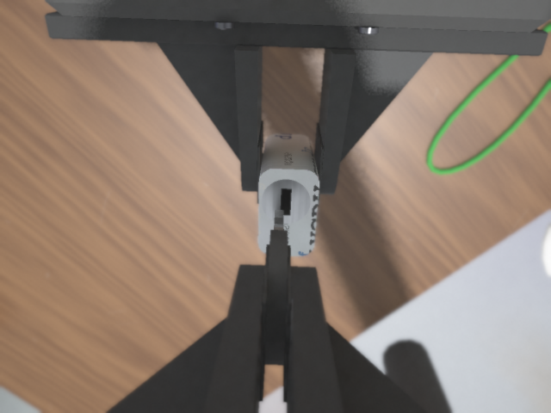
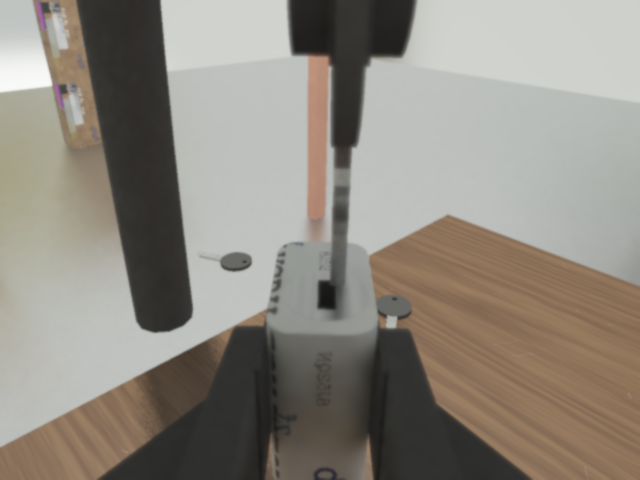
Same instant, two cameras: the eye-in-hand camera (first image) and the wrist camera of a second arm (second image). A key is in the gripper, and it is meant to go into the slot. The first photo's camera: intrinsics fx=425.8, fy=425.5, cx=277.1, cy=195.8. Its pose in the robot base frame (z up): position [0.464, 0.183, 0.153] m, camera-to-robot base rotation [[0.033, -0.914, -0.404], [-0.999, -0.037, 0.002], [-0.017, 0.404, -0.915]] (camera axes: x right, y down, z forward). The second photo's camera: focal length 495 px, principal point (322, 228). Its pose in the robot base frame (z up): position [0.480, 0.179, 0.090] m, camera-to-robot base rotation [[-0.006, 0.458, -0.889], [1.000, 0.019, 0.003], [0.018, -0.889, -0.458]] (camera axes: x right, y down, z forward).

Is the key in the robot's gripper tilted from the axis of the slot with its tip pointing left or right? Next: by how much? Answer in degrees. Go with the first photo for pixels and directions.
0°
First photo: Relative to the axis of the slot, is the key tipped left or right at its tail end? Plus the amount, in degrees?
0°
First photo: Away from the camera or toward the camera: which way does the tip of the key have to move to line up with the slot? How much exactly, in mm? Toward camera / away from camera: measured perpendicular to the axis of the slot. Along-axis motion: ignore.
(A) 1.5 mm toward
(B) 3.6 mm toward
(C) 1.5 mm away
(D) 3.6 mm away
B
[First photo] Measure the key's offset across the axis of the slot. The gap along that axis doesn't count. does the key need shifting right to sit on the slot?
yes
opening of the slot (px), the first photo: (285, 202)
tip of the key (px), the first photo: (279, 213)
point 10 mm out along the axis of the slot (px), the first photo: (285, 218)
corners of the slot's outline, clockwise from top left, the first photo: (281, 188), (291, 188), (290, 215), (280, 215)
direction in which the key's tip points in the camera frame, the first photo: [0.02, -0.41, 0.91]
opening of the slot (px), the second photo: (326, 294)
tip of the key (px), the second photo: (337, 281)
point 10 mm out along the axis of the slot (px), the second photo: (328, 238)
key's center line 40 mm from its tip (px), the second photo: (347, 18)
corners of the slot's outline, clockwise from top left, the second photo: (317, 280), (335, 280), (336, 310), (317, 309)
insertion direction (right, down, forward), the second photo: [-0.02, 0.89, 0.45]
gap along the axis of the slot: 0.2 mm
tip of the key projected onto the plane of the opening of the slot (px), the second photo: (337, 282)
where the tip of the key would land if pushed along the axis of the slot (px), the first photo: (279, 213)
